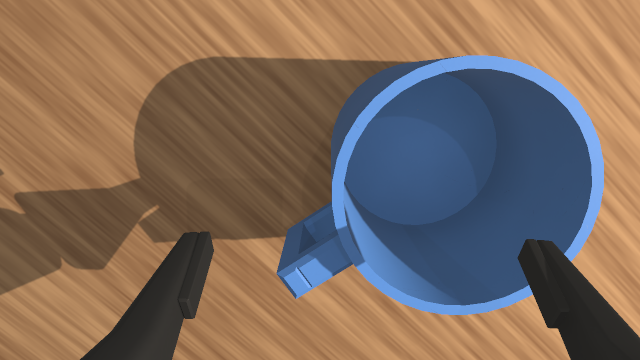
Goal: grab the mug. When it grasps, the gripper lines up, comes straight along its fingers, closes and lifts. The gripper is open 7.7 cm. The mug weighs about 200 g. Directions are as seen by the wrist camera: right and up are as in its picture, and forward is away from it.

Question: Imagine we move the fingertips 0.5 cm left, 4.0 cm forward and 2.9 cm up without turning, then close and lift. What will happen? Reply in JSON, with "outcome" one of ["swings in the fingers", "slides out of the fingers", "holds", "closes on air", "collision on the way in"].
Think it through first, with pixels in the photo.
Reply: Open fingertips: (228, 138) and (452, 143)
Their height above the table: 5.5 cm
Way in: clear.
The fingers overlap it by 2.6 cm from their tips.
Width at the pads: 0.5 cm
Once gripped, the pads press on it about 10° from head-on.
Weight: about 200 g
Center of mass: (418, 171)
The pads can hold that.
Answer: {"outcome": "holds"}

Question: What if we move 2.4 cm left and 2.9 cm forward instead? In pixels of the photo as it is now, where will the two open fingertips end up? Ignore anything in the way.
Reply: (161, 227) and (401, 232)

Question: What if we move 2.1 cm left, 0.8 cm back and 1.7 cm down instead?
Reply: (112, 318) and (444, 327)
